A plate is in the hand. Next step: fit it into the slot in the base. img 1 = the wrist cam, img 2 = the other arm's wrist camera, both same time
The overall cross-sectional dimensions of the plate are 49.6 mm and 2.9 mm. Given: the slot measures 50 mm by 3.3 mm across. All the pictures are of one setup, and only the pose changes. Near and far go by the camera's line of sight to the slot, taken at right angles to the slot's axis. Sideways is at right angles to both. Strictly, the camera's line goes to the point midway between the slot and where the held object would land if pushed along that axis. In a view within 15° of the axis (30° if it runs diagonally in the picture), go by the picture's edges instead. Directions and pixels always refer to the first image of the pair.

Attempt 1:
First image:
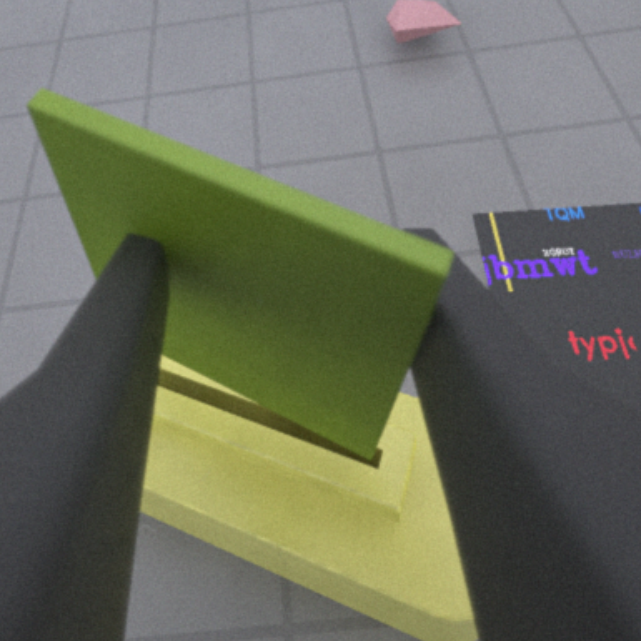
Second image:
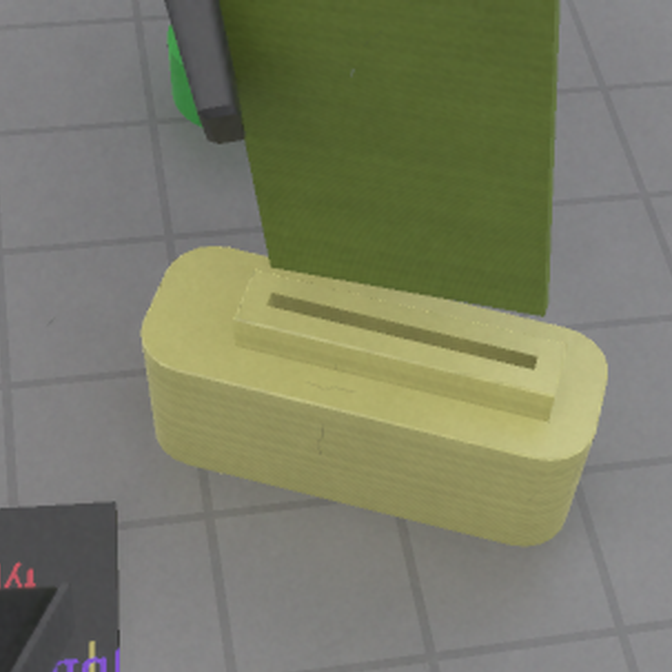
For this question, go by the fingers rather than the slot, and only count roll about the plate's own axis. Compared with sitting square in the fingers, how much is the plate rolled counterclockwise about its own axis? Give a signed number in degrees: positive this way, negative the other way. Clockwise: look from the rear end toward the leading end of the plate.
-26
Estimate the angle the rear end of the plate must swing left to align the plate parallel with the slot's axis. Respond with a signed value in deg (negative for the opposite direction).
+6
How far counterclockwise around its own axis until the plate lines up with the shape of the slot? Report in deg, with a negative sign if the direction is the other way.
+4
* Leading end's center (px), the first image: (240, 385)
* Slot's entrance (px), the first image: (250, 410)

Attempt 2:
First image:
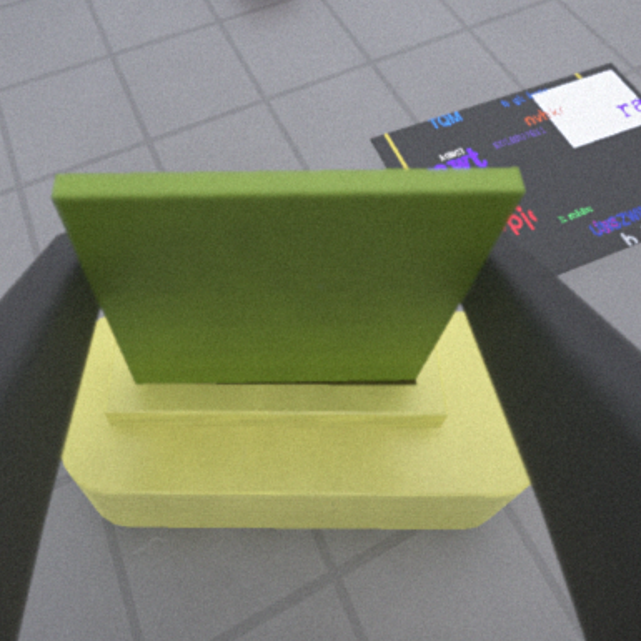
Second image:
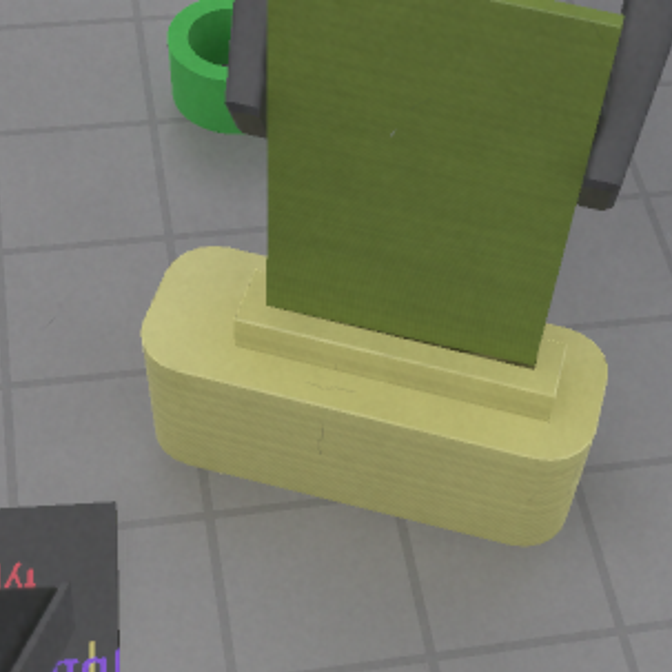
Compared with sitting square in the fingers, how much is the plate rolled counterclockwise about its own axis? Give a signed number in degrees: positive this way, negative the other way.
0
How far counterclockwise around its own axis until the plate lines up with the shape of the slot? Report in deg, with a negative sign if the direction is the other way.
-1
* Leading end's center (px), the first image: (275, 373)
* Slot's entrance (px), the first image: (275, 374)

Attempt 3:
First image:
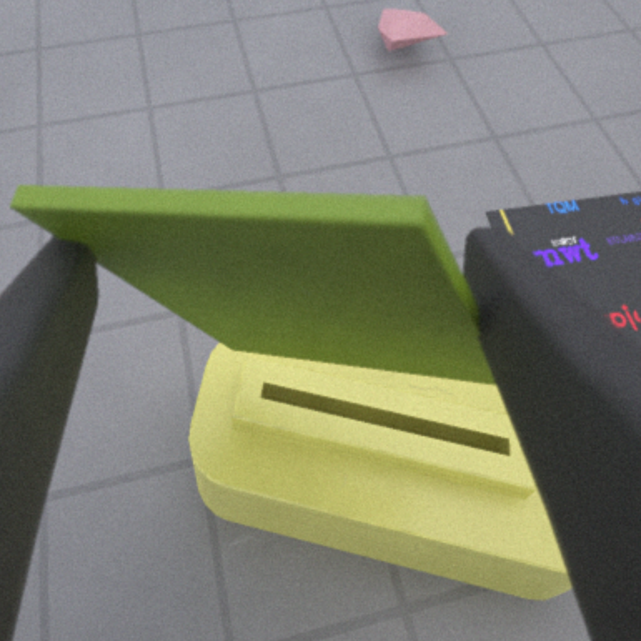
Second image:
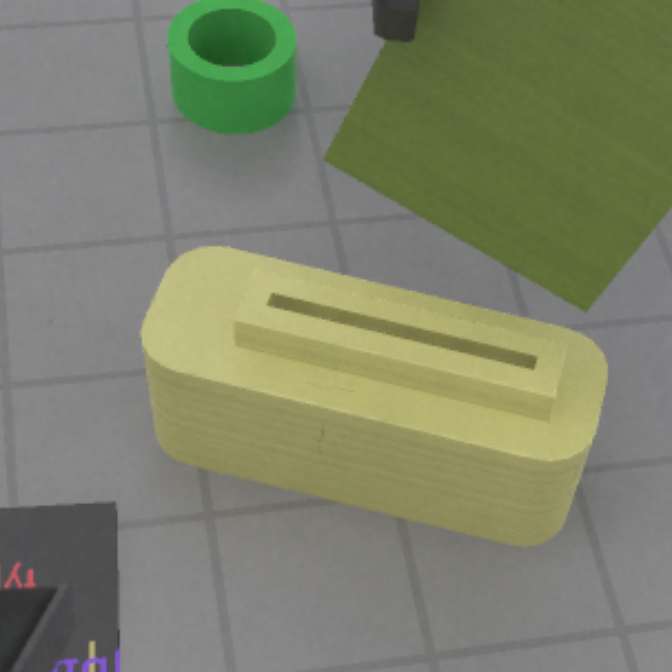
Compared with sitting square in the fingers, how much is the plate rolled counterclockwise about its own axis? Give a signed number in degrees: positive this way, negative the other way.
-13
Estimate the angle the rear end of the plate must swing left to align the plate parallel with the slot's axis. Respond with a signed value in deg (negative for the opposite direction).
-17
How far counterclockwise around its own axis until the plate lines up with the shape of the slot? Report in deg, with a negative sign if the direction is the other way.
+1
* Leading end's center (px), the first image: (359, 358)
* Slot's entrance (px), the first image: (382, 417)
